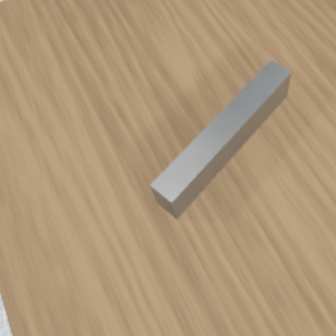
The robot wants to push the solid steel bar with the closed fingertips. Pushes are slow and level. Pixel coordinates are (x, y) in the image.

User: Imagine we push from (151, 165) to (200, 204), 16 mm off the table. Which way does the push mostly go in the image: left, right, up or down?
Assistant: right

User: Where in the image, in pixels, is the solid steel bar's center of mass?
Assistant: (226, 135)

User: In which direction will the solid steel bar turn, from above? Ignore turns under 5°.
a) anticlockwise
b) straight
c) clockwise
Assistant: a
